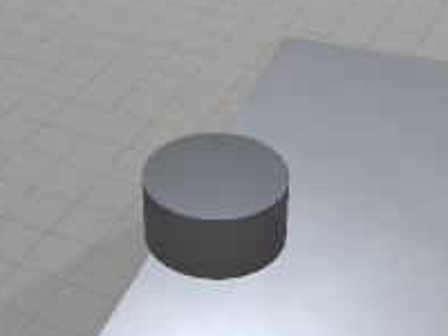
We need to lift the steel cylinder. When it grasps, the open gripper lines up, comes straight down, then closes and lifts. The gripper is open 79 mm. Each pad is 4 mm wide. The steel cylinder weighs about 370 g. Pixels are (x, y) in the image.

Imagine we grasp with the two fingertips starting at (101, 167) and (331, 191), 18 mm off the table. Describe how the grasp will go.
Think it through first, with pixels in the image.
Way in: clear.
The fingers overlap it by 7 mm from their tips.
Width at the pads: 47 mm
Once gripped, the pads press on it about 10° from head-on.
Weight: about 370 g
Center of mass: (215, 203), 6 mm horizontally from the middle of where it's gripped
The pads can hold that.
Answer: It's held firmly, and lifts cleanly.
